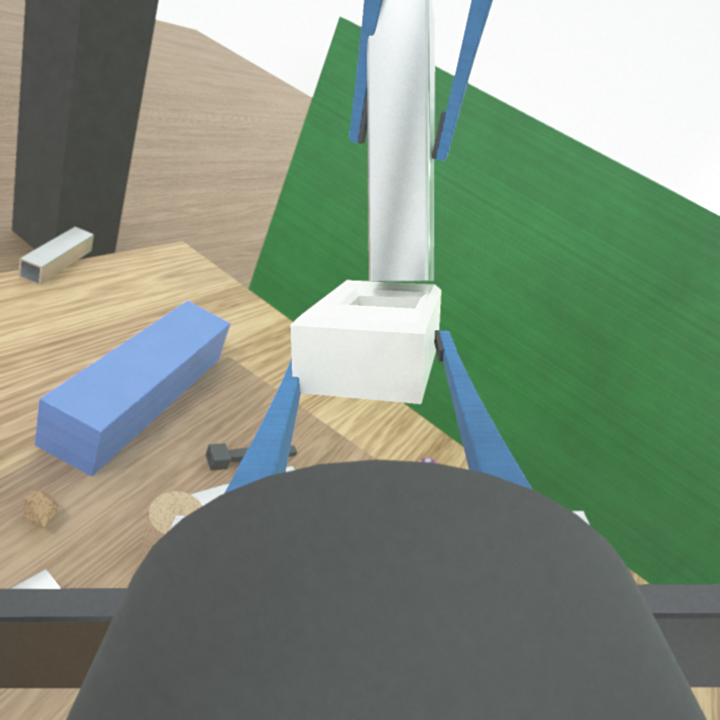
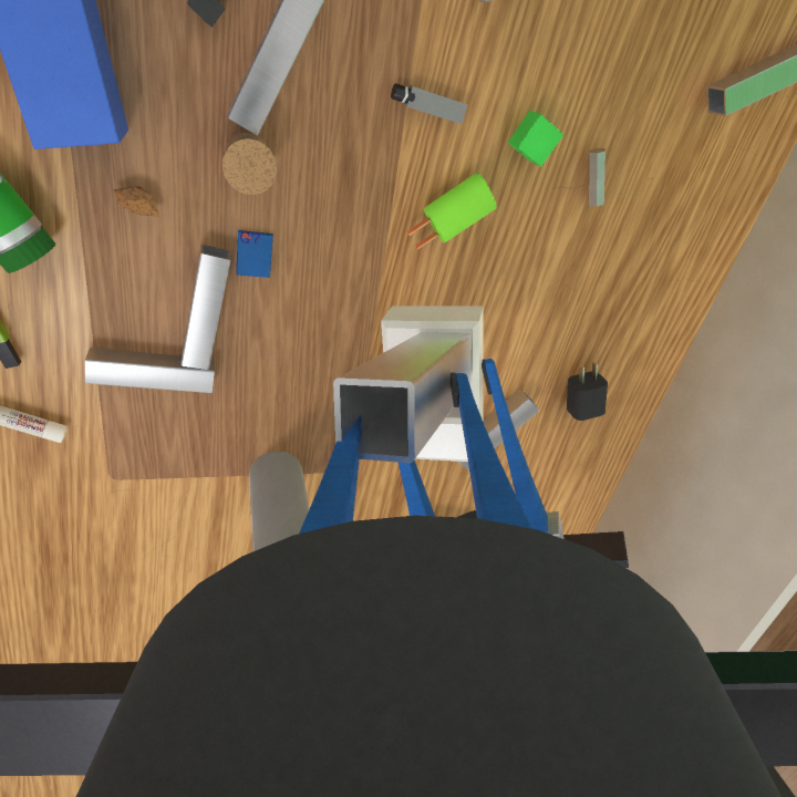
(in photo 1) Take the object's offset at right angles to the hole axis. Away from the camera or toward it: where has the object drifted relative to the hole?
Away from it
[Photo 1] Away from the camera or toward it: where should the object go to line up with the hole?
Toward it
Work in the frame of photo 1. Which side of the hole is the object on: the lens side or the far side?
the far side
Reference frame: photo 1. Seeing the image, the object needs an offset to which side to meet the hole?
The left
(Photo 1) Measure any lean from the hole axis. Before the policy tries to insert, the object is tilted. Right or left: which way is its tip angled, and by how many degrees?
Right, 2 degrees
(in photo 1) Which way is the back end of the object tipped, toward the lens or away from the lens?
Away from the lens
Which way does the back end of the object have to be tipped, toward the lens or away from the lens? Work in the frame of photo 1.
Toward the lens
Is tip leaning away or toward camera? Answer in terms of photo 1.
toward
